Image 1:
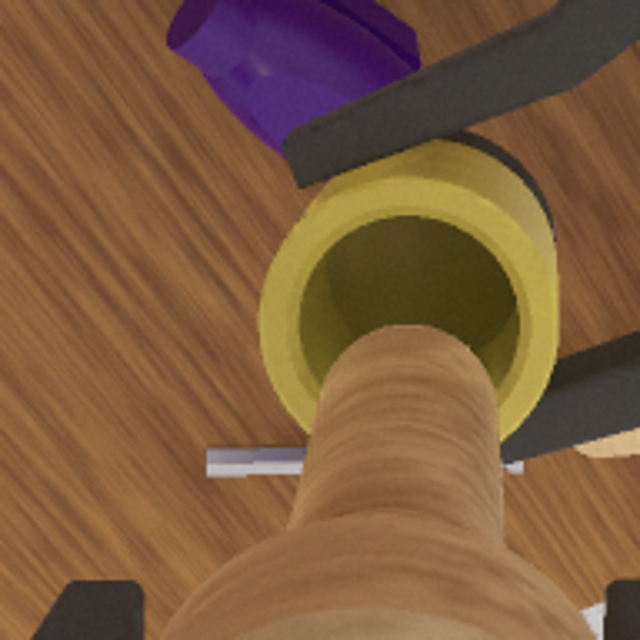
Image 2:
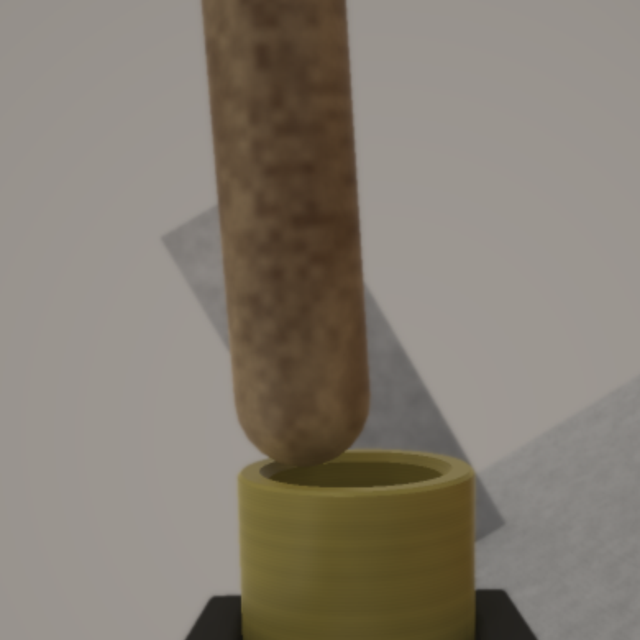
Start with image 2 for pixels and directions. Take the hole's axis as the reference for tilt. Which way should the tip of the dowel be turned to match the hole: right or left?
Left
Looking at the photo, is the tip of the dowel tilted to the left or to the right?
To the right.
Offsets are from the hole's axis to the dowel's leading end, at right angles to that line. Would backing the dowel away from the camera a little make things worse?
Yes
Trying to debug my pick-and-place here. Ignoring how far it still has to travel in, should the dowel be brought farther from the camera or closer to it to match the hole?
Closer
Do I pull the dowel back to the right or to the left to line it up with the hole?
right
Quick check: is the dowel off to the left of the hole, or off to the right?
It's off to the left.
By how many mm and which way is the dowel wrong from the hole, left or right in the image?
4.9 mm left
